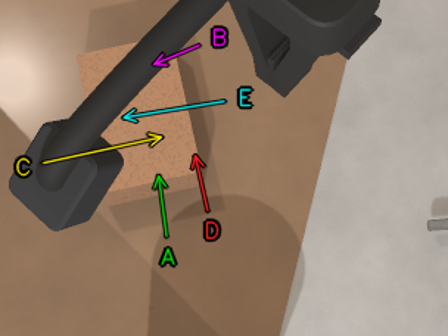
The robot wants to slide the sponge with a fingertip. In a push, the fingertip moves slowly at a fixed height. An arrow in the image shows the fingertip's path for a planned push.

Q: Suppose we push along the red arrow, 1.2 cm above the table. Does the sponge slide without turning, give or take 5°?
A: No.
